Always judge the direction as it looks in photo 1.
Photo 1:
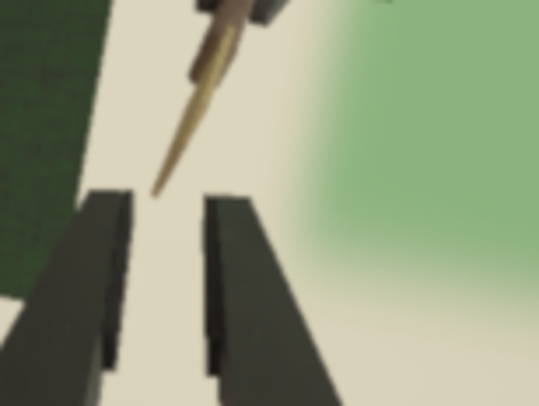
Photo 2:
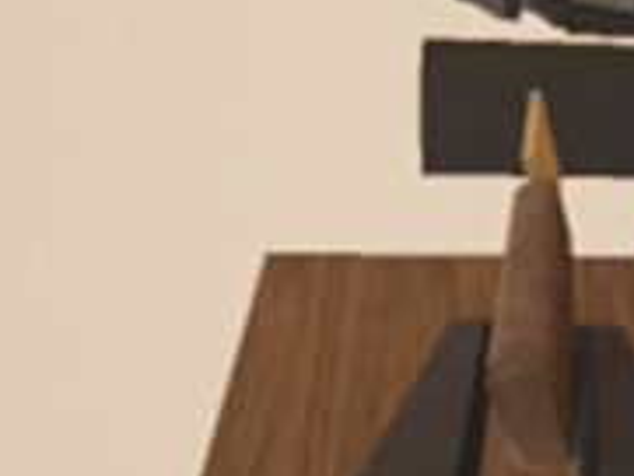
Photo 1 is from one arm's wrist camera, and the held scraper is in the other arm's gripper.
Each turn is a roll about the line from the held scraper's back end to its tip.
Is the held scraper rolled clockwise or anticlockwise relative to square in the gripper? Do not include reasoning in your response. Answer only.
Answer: Clockwise
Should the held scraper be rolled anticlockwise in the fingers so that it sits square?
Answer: Yes
